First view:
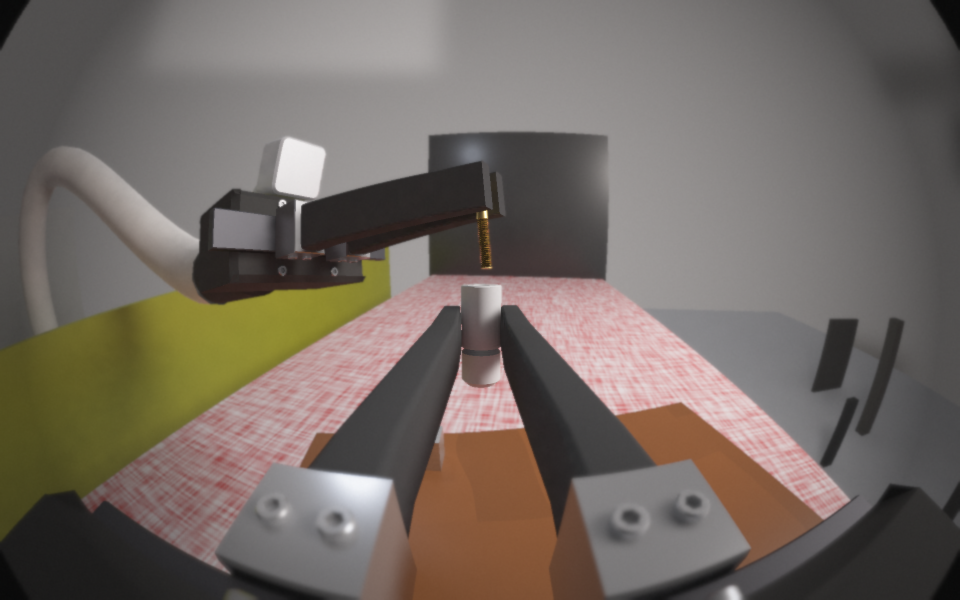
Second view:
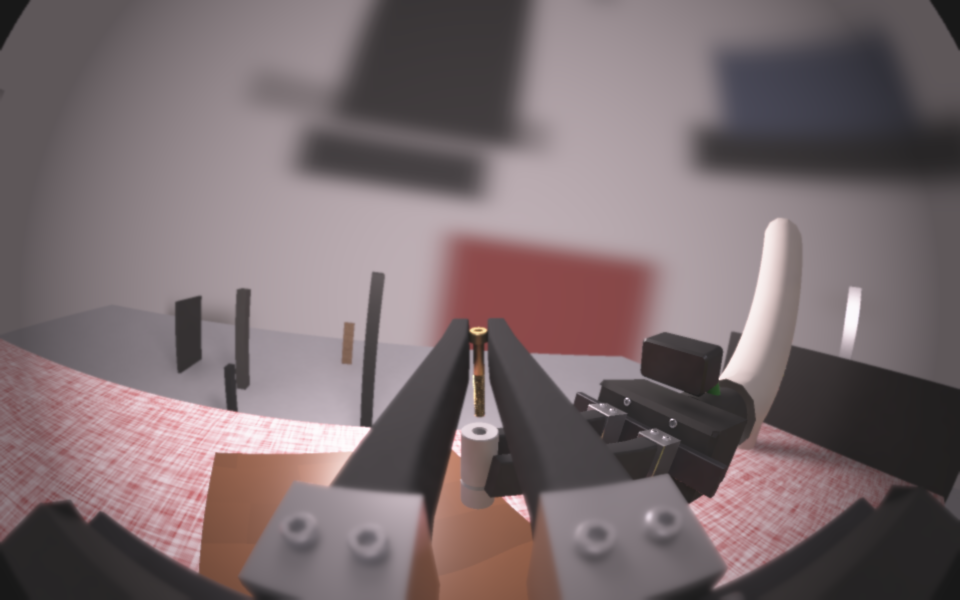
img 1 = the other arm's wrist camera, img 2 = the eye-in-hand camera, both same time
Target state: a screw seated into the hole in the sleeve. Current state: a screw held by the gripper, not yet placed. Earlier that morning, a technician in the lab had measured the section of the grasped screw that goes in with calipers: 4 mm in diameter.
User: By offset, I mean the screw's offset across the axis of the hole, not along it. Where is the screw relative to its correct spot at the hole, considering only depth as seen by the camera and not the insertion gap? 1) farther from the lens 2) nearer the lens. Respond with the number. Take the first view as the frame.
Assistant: 2
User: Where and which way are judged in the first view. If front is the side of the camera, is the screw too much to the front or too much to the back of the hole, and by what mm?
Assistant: Too much to the front, 1 mm.
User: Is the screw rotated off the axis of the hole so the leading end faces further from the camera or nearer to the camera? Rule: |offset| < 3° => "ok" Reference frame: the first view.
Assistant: nearer
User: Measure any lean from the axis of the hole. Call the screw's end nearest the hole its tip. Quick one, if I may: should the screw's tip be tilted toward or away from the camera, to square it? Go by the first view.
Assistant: Away
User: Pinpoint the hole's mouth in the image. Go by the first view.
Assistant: (481, 285)
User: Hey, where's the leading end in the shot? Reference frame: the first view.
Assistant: (486, 268)
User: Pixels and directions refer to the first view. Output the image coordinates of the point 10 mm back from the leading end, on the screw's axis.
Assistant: (484, 239)
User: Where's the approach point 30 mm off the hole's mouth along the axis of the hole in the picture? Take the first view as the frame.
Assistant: (481, 198)
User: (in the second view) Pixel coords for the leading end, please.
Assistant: (479, 414)
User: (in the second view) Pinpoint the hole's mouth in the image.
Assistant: (479, 430)
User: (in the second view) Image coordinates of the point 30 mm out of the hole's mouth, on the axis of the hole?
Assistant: (482, 353)
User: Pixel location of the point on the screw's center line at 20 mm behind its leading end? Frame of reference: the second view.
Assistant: (479, 365)
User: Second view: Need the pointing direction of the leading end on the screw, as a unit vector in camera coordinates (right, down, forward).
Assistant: [0.01, 0.97, 0.24]
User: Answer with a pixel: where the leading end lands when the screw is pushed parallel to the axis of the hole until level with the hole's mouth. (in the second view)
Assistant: (479, 428)
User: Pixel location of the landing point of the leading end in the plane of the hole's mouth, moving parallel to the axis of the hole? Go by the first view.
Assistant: (486, 285)
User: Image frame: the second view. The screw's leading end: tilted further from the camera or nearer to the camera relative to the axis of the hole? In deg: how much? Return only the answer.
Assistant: 6.4° further
